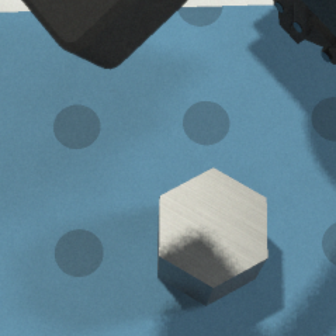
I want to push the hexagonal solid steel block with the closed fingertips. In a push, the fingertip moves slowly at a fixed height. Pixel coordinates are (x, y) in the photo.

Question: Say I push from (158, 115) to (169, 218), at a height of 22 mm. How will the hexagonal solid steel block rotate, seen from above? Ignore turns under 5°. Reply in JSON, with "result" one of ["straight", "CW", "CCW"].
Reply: {"result": "CCW"}
